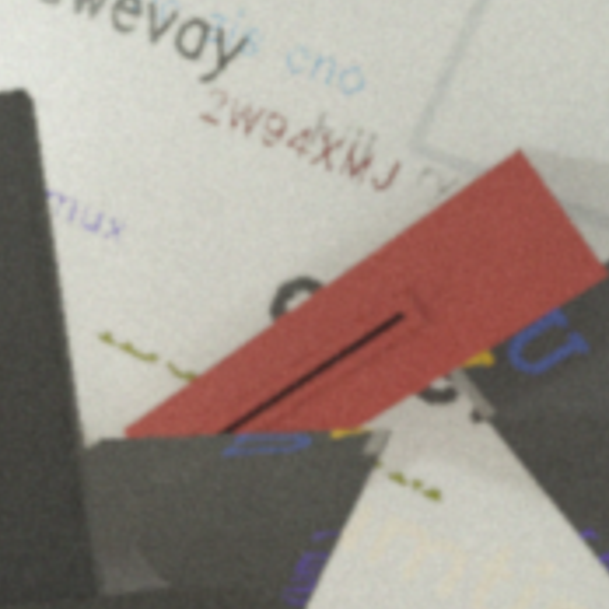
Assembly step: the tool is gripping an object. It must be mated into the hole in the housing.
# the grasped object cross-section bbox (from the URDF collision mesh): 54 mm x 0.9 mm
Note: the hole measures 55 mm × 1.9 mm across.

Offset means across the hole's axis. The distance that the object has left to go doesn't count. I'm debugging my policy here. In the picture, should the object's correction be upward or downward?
Upward
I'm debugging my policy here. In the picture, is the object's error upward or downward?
Downward
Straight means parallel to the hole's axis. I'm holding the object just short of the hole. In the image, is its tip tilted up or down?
Up
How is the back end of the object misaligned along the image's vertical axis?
Tilted down
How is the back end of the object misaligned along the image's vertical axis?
Tilted down
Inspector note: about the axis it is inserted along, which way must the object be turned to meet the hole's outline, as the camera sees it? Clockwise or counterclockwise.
counterclockwise
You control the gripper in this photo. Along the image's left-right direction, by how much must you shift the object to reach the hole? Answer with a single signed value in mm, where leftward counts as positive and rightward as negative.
-2.9 mm
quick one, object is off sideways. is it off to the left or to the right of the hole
to the left
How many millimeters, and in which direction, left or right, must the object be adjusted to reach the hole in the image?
2.9 mm, right
